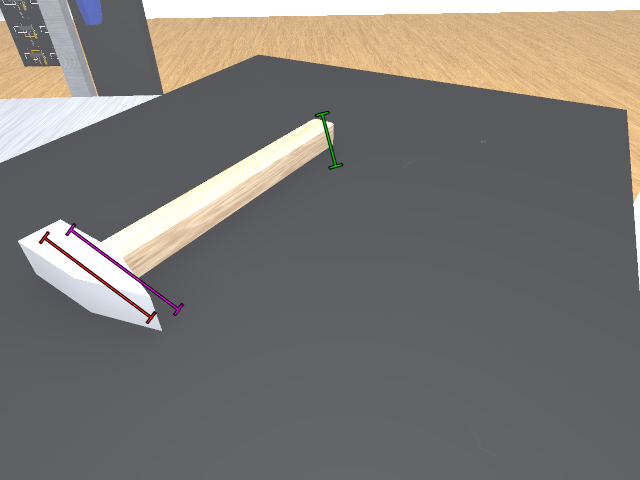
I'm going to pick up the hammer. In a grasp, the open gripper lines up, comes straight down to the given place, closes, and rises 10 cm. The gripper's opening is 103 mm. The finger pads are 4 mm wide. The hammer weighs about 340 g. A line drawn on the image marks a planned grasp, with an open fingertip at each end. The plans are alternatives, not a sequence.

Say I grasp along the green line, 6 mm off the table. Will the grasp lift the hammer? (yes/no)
no

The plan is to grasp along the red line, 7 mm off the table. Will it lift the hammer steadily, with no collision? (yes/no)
no

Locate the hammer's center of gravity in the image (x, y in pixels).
(113, 256)
